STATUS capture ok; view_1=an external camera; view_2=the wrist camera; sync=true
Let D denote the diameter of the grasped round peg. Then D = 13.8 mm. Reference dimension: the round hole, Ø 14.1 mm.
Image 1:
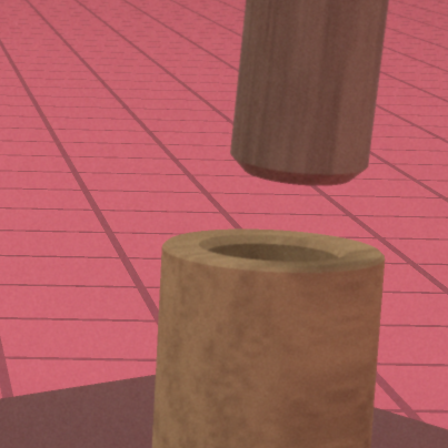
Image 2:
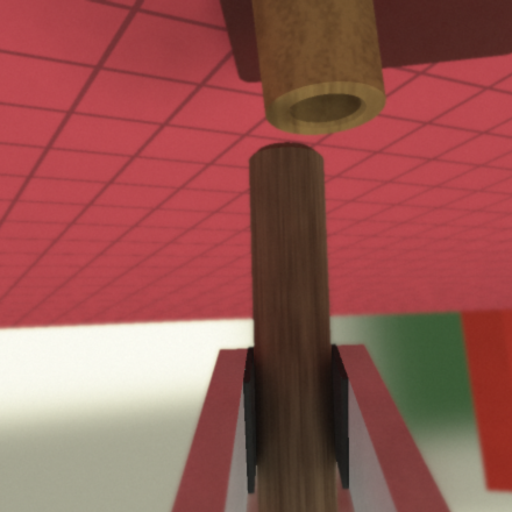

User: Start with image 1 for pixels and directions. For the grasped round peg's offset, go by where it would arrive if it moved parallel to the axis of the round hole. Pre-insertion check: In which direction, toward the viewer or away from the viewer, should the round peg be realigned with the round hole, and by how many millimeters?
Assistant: Away from the viewer, 10.1 mm
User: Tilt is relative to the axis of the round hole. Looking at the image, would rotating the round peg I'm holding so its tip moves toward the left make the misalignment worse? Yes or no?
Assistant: Yes
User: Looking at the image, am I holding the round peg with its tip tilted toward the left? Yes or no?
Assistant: Yes
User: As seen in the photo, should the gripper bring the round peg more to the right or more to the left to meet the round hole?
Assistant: It should bring it more to the left.
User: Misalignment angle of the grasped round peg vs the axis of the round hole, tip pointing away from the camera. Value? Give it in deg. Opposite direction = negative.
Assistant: 4
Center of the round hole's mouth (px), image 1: x=273, y=247
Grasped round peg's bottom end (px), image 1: x=297, y=173
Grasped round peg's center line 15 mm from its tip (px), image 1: x=314, y=24
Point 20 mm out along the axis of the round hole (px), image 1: x=284, y=58
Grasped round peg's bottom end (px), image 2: x=286, y=153
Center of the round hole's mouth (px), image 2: x=326, y=111
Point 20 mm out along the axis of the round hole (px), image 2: x=338, y=211
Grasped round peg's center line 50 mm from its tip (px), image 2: x=295, y=427
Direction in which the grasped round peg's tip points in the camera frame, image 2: [-0.04, -0.99, 0.13]
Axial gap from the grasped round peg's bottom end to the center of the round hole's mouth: 9.5 mm
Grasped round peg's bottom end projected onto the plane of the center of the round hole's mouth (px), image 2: x=280, y=104
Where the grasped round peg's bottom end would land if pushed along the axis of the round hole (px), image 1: x=291, y=266
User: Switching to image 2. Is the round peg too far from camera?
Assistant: No
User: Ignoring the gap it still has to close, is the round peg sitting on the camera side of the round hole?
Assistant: Yes
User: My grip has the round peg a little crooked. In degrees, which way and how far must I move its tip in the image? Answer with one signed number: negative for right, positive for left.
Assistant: 5°
